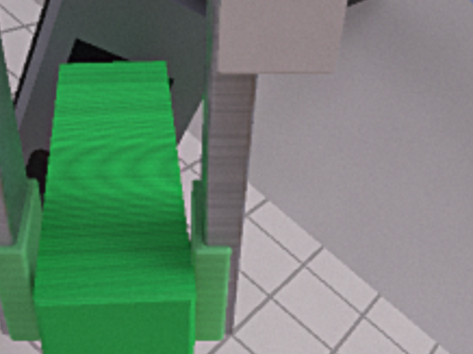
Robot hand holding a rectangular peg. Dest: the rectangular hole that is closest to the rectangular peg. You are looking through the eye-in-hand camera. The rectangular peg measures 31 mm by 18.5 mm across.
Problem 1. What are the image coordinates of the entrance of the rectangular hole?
(114, 86)
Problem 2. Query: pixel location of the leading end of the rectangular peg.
(114, 91)
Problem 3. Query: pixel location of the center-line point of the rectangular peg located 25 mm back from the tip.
(115, 130)
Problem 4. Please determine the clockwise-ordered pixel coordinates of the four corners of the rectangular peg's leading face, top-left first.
(64, 66), (161, 63), (162, 115), (69, 118)
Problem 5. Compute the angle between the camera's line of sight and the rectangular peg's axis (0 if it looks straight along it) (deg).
24
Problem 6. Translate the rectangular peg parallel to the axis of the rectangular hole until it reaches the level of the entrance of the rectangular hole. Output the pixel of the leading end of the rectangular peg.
(115, 86)
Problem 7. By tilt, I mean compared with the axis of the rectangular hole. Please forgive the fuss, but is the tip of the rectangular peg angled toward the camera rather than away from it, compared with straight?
No
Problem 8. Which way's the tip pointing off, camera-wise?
Away from the camera.
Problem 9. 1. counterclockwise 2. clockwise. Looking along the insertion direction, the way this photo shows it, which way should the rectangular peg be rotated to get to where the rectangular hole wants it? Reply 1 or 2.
2
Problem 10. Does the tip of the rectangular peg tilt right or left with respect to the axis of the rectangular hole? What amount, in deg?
2° left
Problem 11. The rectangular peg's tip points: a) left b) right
a
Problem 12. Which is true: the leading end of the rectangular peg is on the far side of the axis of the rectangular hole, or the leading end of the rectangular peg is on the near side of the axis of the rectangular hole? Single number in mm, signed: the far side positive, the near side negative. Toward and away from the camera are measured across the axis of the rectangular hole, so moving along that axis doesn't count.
0.1
